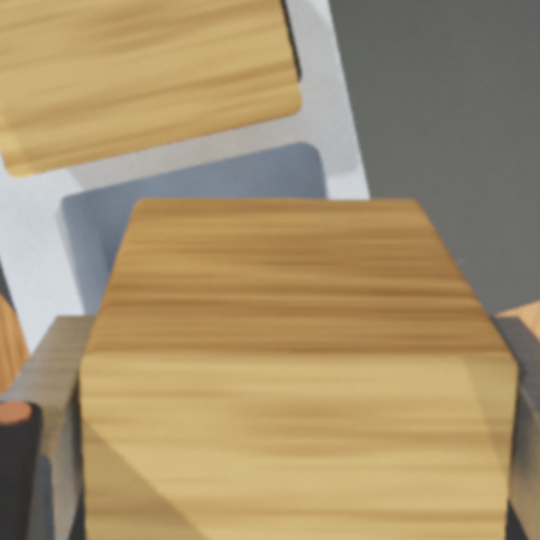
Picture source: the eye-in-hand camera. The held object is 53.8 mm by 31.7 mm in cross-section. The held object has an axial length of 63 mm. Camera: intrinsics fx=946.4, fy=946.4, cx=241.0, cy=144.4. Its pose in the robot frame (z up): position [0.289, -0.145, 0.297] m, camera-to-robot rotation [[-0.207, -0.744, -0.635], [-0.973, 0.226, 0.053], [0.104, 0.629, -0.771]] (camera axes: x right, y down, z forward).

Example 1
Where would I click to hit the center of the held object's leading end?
[276, 277]
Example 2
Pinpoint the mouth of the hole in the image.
[202, 246]
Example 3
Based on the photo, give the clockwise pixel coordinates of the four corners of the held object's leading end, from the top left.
[133, 197], [422, 198], [413, 354], [137, 353]
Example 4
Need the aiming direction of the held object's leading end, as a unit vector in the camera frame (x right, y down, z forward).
[0.00, -0.25, 0.97]
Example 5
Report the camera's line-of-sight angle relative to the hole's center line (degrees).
20
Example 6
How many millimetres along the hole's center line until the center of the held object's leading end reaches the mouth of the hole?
21.7 mm
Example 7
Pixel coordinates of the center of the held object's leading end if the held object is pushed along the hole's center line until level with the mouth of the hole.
[272, 238]
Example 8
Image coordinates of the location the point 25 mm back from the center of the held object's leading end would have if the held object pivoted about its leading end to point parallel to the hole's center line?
[282, 335]
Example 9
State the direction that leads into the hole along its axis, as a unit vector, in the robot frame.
[-0.43, 0.00, -0.90]
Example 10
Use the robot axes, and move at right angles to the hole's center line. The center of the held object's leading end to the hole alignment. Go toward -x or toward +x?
+x
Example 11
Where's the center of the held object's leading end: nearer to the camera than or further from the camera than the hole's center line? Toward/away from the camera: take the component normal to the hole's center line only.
nearer
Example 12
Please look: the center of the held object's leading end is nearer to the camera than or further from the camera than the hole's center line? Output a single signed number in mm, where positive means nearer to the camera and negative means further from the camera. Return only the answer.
1.7
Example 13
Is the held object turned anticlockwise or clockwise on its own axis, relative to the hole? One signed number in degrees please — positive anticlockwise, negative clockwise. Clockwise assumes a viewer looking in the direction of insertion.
-14
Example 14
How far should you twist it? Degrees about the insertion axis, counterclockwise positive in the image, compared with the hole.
+14
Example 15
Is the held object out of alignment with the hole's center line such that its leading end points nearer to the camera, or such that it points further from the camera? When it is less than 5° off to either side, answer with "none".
none
